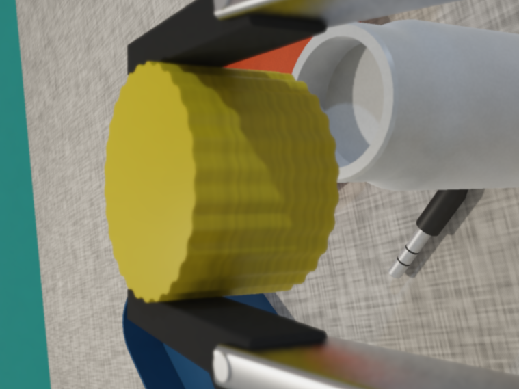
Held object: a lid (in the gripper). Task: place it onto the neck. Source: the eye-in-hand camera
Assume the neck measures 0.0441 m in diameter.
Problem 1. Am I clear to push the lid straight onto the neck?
No. Swing the lid's back end 4° toward the camera, pivoting on its leading end. Move the lid 20 mm up in the image and 16 mm away from the camera. Then guide it straight on.
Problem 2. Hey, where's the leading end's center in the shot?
(269, 181)
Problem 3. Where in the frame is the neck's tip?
(334, 102)
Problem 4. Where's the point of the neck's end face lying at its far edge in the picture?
(286, 105)
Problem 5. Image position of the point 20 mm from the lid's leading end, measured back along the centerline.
(191, 181)
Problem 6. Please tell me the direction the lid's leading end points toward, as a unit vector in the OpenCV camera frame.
[0.91, 0.00, 0.41]
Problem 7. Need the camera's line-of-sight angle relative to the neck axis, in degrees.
48
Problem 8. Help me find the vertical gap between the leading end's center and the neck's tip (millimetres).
33
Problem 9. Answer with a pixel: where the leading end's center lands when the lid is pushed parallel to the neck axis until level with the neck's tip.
(375, 180)
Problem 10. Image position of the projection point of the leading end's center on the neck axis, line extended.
(232, 97)
